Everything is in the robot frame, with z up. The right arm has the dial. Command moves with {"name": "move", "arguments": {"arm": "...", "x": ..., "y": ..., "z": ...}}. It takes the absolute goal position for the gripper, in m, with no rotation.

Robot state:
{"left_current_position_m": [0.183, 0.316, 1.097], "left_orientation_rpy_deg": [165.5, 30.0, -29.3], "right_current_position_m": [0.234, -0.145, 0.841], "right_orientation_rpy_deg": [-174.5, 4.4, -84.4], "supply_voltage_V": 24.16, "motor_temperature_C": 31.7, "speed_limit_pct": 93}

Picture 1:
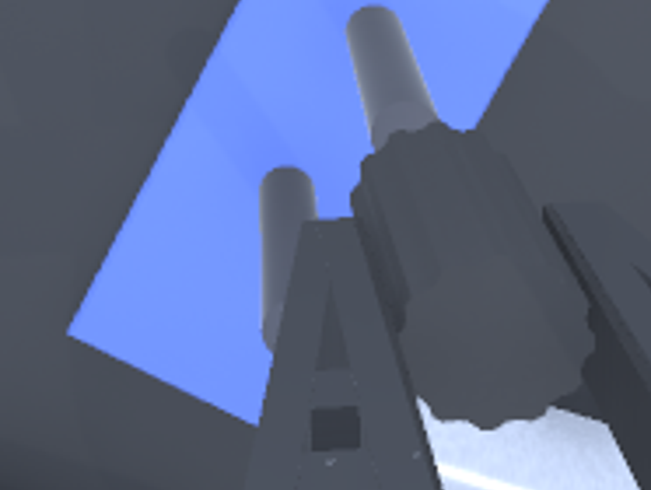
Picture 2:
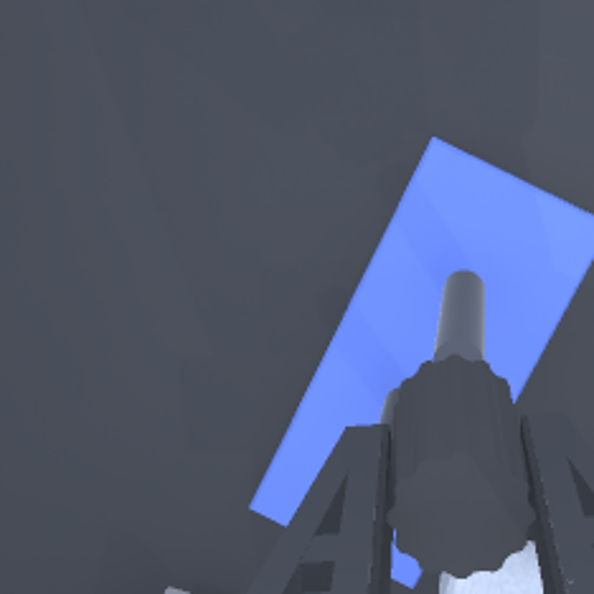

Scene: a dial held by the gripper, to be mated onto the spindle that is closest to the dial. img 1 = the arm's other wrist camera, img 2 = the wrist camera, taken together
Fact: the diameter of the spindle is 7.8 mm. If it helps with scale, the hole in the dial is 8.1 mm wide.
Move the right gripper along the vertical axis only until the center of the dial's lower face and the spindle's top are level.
{"name": "move", "arguments": {"arm": "right", "x": 0.234, "y": -0.145, "z": 0.825}}
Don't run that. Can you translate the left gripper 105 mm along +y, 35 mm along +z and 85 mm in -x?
{"name": "move", "arguments": {"arm": "left", "x": 0.098, "y": 0.421, "z": 1.132}}
